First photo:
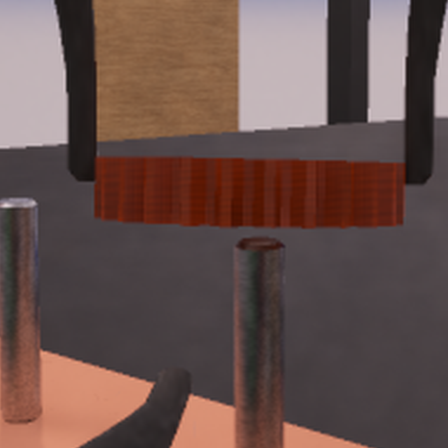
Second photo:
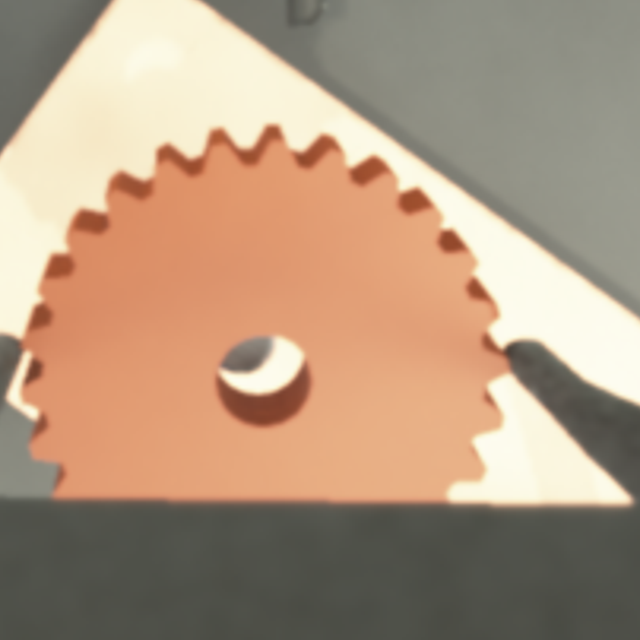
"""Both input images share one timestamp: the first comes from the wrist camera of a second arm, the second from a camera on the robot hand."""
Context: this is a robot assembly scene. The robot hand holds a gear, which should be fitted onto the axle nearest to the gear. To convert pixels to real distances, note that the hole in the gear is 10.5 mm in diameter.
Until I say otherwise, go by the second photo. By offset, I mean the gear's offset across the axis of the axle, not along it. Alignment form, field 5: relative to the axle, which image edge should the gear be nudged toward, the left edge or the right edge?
Left edge
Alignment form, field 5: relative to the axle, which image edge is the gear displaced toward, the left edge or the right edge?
Right edge
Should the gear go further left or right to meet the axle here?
left
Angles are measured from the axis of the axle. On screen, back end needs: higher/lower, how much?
Higher, 8°
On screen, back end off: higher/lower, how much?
Lower, 8°
